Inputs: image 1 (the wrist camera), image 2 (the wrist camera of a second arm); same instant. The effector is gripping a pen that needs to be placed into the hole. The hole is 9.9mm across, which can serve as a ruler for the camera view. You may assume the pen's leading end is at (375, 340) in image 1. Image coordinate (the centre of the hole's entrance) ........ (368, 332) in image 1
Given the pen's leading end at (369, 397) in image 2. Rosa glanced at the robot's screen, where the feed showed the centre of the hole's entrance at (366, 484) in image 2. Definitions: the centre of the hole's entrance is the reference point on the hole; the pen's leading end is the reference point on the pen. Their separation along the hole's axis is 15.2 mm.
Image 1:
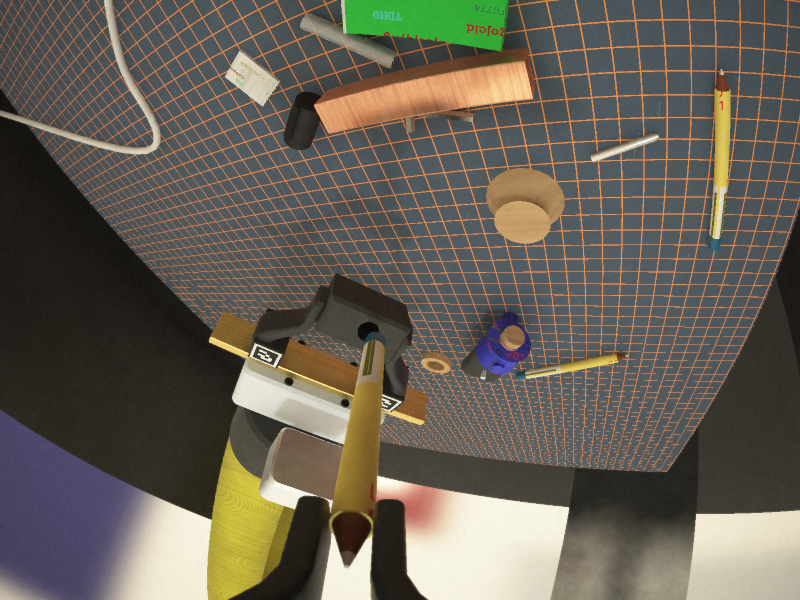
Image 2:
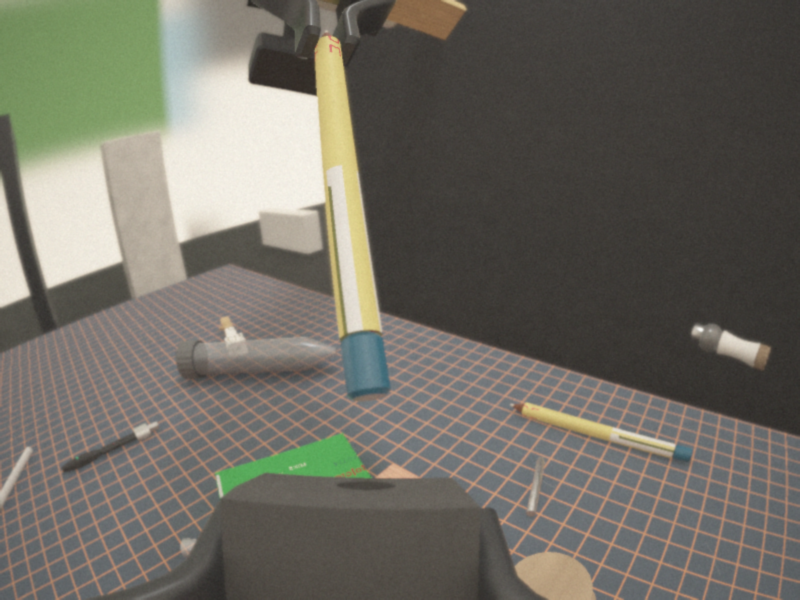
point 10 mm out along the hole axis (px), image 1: (369, 343)
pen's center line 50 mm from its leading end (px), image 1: (368, 392)
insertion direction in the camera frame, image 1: [-0.09, -0.41, 0.91]
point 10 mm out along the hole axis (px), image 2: (366, 427)
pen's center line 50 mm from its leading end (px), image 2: (341, 180)
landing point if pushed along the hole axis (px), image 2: (369, 479)
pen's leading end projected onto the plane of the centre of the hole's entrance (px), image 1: (374, 323)
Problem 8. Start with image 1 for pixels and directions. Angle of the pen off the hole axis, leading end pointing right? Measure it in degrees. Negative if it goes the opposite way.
4
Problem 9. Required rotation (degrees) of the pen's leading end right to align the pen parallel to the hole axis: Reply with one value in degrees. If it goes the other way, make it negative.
-4
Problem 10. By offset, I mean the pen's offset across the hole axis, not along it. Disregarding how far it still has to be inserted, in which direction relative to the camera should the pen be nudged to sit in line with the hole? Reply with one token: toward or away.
away
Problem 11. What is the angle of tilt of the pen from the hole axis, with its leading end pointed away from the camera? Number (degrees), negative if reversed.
12
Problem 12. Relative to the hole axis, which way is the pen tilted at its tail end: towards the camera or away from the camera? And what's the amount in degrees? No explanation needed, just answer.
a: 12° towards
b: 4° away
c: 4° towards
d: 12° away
a
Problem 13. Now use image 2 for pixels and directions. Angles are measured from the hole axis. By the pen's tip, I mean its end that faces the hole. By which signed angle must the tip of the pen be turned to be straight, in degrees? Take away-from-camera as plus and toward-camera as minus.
+9°
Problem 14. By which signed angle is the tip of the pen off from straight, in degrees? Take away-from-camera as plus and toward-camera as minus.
-9°
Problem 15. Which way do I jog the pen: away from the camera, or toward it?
toward
